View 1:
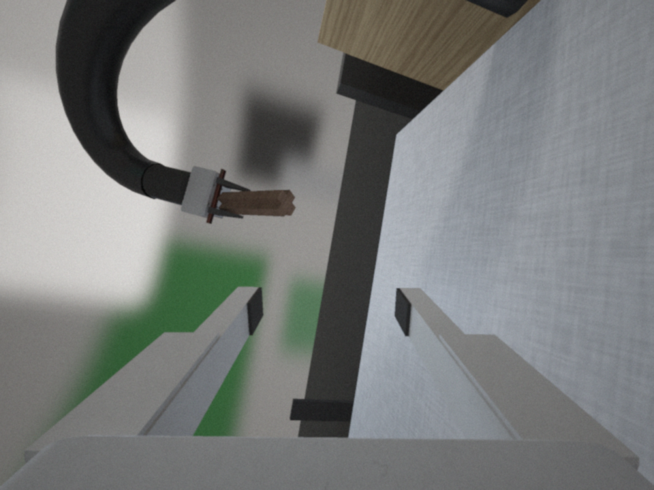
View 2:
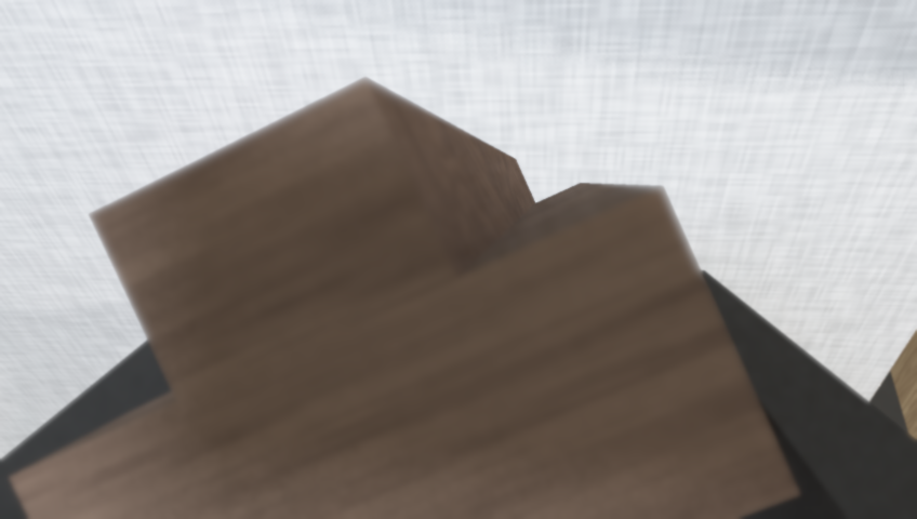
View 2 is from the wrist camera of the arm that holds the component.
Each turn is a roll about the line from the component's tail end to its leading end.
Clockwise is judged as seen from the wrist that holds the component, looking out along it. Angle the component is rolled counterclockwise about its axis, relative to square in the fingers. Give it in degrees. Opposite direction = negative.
24
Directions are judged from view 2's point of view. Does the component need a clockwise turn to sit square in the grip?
Yes
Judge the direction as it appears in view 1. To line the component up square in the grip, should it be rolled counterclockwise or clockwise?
Counterclockwise
